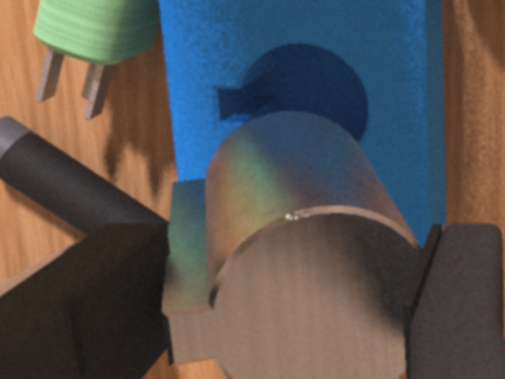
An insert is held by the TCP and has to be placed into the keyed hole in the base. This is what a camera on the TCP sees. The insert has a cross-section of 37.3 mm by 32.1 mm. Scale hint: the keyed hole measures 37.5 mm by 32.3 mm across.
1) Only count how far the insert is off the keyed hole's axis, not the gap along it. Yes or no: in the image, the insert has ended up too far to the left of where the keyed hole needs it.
No
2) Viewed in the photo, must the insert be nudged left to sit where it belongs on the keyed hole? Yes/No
Yes
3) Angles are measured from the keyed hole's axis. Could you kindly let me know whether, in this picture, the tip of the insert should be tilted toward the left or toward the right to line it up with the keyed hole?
The tip should be tilted toward the right.
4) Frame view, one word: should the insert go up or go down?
up
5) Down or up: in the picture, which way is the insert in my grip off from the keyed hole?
down
